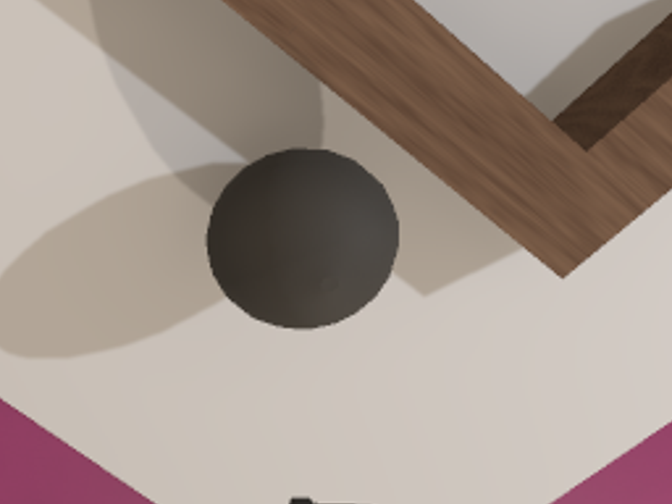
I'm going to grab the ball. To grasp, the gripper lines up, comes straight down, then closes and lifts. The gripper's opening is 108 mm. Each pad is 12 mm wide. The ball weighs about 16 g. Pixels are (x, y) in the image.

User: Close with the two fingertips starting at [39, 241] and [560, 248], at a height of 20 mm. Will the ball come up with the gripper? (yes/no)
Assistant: yes
